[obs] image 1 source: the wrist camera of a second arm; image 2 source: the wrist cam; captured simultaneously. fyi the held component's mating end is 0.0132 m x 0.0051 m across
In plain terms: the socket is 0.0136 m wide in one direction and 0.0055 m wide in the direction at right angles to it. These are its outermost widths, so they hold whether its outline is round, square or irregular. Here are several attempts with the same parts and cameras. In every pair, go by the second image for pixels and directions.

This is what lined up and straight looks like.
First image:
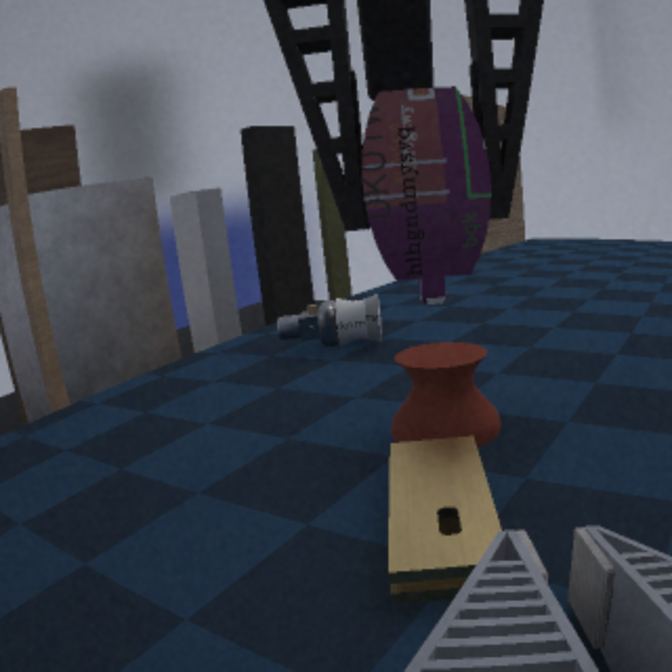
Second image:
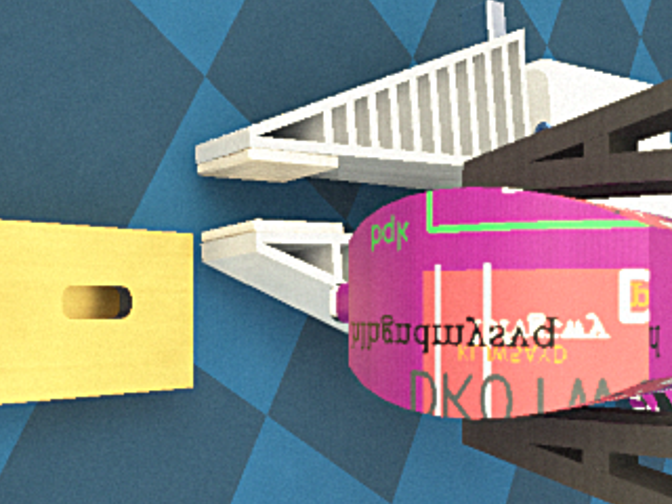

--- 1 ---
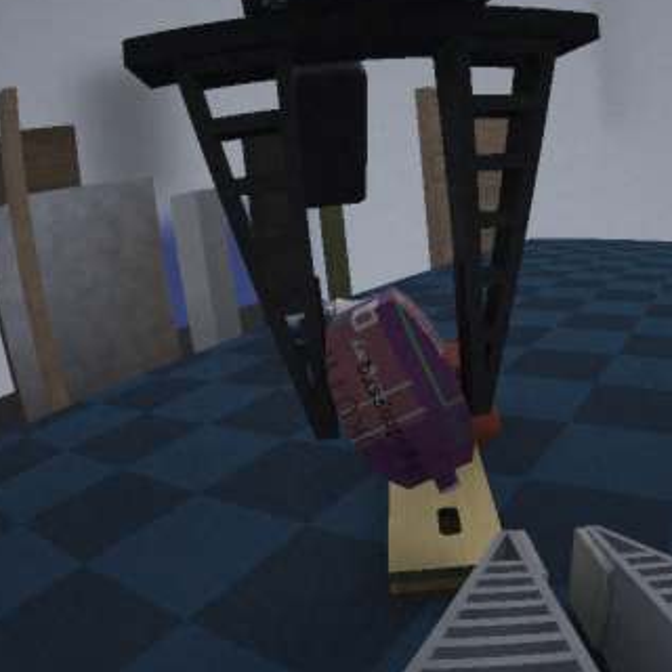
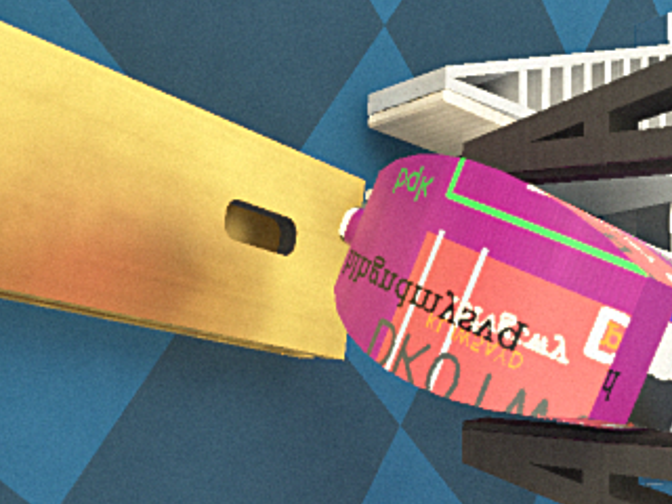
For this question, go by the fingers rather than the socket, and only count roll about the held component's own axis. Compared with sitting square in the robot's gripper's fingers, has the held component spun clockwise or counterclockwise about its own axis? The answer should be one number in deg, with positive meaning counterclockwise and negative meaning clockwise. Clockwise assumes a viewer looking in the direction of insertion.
-11
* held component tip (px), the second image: (373, 232)
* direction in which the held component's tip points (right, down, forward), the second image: [-0.70, -0.34, 0.63]
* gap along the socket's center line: 15 mm

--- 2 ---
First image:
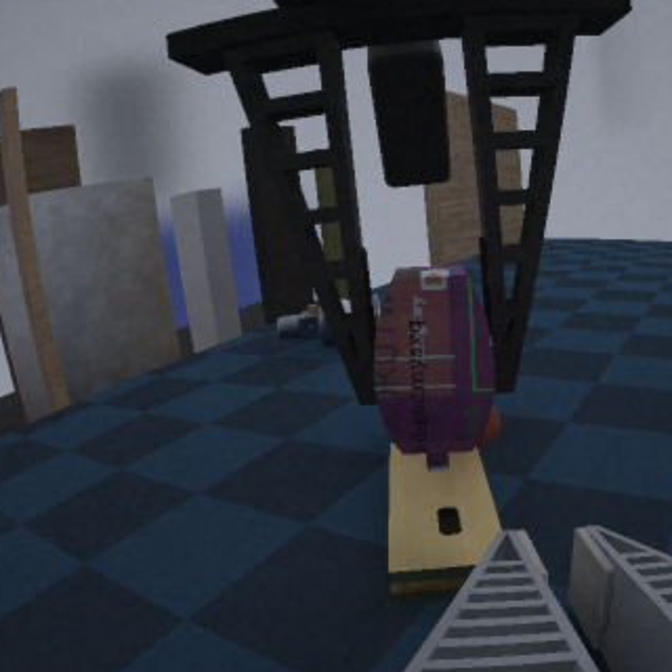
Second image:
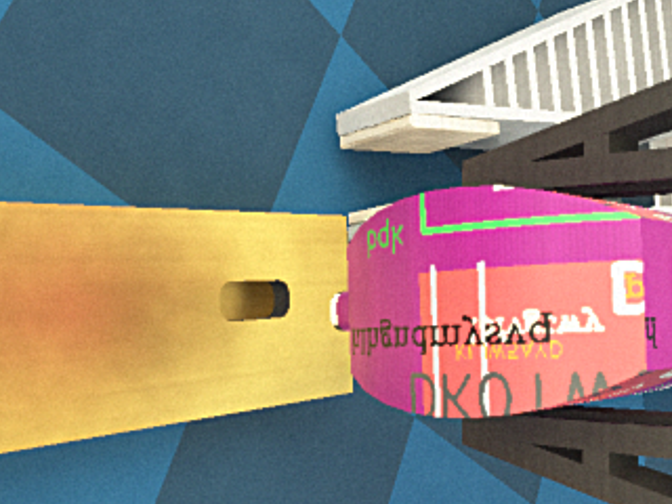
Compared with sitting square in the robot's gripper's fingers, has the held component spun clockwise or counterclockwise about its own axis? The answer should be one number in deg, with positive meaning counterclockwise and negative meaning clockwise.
0
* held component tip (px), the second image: (362, 311)
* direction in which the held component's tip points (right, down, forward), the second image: [-0.79, 0.05, 0.61]
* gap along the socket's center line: 18 mm

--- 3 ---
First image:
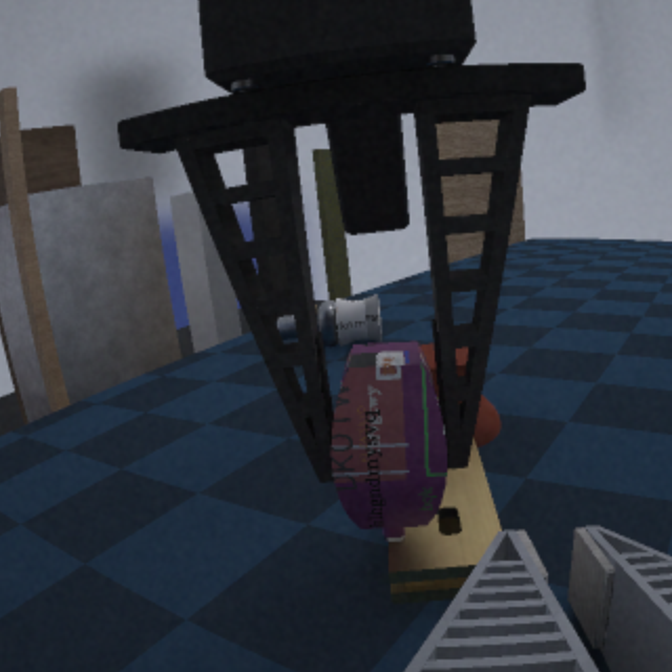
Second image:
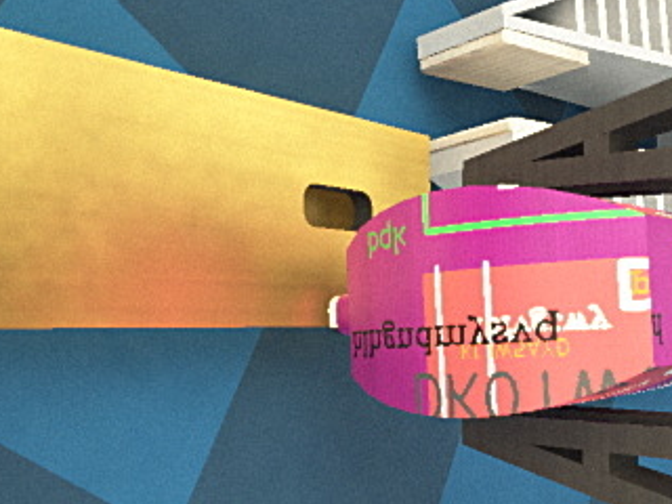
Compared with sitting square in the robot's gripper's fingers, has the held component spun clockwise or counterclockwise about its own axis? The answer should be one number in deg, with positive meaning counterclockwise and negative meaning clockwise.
0
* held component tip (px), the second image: (361, 314)
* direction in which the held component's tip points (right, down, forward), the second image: [-0.81, 0.06, 0.59]
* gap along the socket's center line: 1 mm

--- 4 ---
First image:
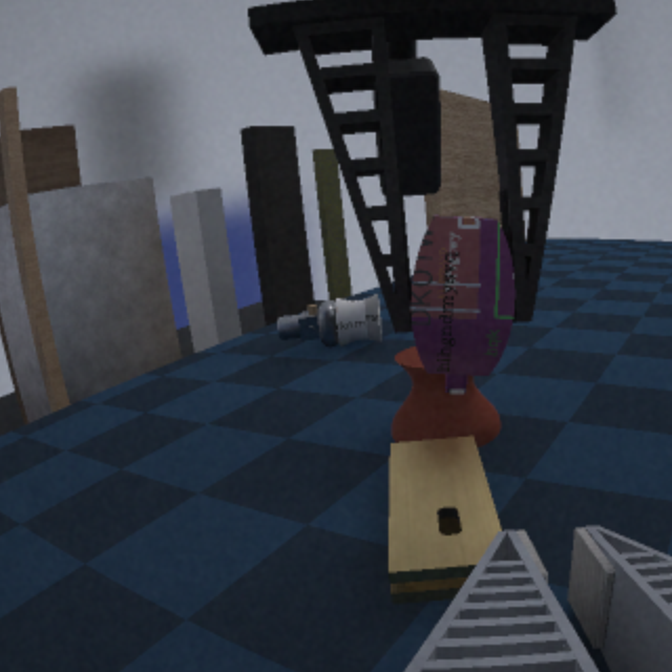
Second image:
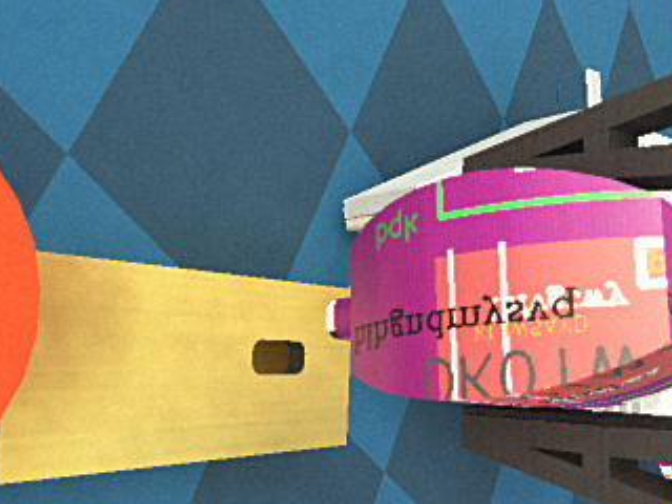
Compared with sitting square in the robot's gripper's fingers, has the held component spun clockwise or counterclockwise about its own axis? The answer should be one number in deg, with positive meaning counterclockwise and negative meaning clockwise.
-7
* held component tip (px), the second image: (355, 323)
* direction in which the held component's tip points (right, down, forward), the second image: [-0.85, 0.11, 0.51]
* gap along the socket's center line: 28 mm
